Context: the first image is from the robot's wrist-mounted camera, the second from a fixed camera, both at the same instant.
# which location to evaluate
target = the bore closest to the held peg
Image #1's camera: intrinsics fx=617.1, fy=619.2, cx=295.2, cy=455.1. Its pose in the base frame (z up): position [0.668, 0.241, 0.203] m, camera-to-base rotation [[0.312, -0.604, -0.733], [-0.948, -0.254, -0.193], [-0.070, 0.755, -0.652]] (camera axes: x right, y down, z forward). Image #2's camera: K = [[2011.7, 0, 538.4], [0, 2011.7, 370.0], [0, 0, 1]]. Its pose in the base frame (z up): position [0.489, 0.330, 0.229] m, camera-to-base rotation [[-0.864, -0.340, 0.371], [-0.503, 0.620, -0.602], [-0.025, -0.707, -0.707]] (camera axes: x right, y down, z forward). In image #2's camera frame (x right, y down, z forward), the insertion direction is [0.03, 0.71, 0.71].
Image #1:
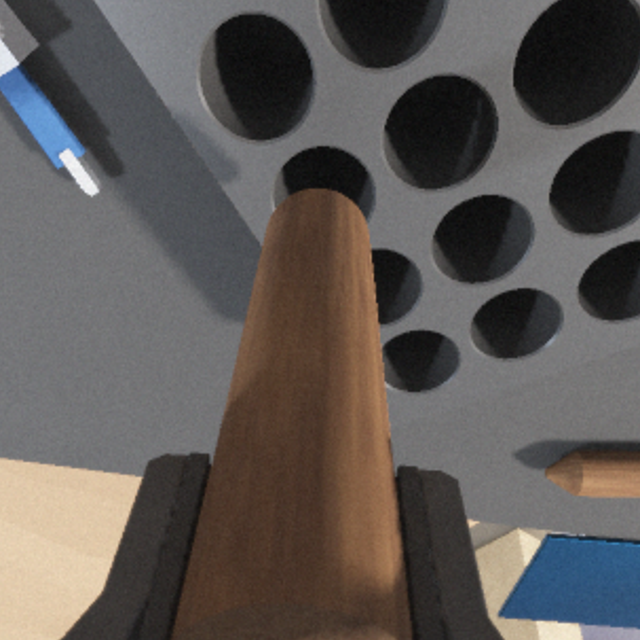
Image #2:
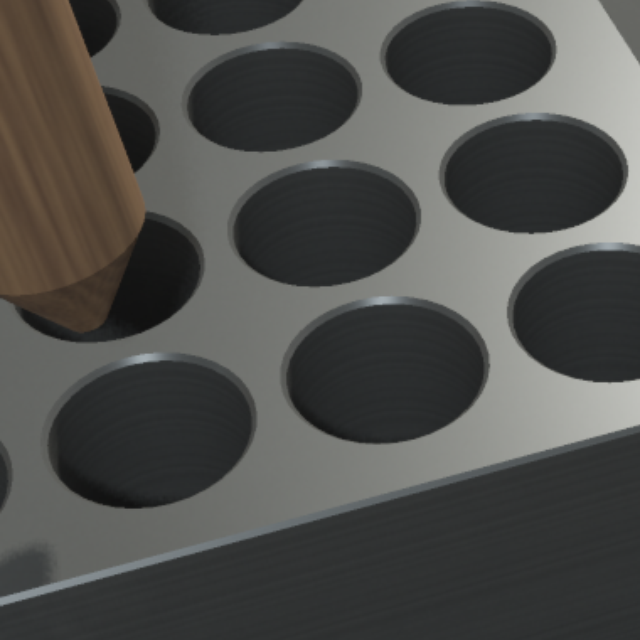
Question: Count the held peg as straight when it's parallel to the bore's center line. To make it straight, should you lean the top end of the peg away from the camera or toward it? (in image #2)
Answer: toward

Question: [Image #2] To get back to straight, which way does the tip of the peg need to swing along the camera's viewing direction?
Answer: Away from the camera

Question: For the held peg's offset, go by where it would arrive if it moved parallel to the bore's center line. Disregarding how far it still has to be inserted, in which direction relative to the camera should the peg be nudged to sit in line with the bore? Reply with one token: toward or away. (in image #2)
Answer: toward

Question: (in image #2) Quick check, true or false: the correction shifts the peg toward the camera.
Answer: True
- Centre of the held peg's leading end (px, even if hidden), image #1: (318, 219)
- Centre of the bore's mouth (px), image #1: (322, 199)
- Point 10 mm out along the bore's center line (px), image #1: (321, 222)
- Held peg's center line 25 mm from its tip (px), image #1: (315, 273)
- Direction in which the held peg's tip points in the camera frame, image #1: [0.05, -0.65, 0.76]
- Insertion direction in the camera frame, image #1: [0.07, -0.76, 0.65]
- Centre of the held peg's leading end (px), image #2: (87, 319)
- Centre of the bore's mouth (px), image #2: (149, 427)
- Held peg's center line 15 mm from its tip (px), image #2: (39, 204)
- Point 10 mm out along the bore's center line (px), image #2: (133, 362)
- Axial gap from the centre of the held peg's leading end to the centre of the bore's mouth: 0.0160 m
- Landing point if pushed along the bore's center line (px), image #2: (114, 425)
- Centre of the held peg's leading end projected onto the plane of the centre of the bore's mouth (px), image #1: (321, 182)
